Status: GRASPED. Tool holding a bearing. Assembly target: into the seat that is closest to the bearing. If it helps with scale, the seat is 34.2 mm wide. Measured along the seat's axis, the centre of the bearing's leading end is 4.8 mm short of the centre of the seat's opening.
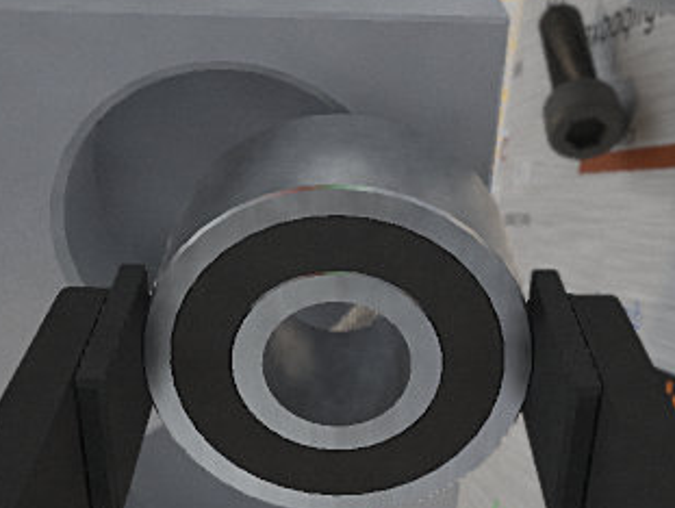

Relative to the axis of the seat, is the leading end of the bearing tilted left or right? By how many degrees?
0°
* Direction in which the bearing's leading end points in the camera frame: [0.03, -0.49, 0.87]
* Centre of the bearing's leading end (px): (339, 276)
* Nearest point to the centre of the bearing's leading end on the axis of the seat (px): (222, 256)
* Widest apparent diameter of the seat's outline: 334 px
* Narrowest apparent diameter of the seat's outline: 297 px
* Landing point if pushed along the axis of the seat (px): (339, 254)
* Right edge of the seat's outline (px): (391, 254)
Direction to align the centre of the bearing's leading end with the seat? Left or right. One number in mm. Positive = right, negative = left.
-11.8
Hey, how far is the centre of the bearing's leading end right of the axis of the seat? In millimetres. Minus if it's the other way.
11.8
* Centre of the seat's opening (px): (227, 234)
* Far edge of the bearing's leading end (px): (318, 413)
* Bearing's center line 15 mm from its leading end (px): (336, 359)
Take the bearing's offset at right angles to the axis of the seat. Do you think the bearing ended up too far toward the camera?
No
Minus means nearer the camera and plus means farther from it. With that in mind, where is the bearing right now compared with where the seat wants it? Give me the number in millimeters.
+0.7 mm
